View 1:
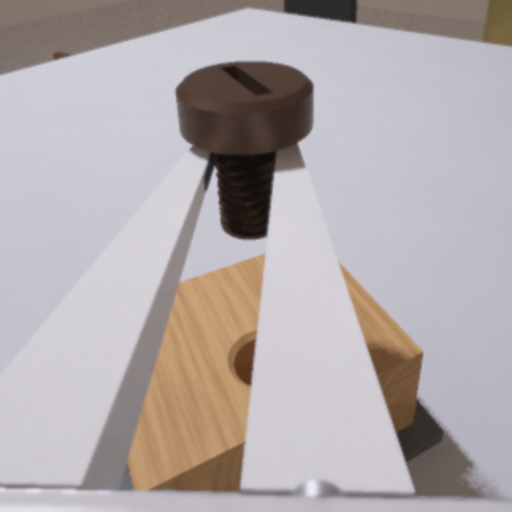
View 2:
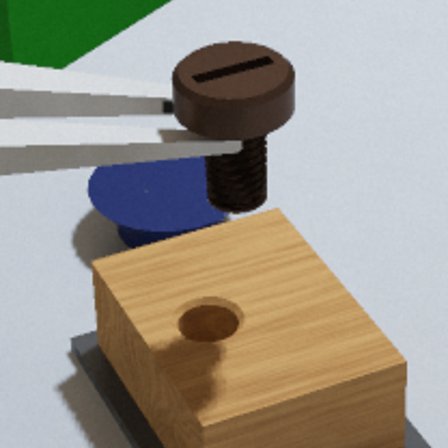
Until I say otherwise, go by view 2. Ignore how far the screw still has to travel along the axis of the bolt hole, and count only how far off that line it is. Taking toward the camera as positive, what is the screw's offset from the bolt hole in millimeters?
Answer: -2 mm
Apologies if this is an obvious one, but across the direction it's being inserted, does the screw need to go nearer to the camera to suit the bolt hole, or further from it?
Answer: nearer
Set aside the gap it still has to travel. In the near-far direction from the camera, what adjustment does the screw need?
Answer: Move it nearer the camera.
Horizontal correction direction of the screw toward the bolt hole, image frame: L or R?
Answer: L
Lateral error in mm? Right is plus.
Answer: 11 mm
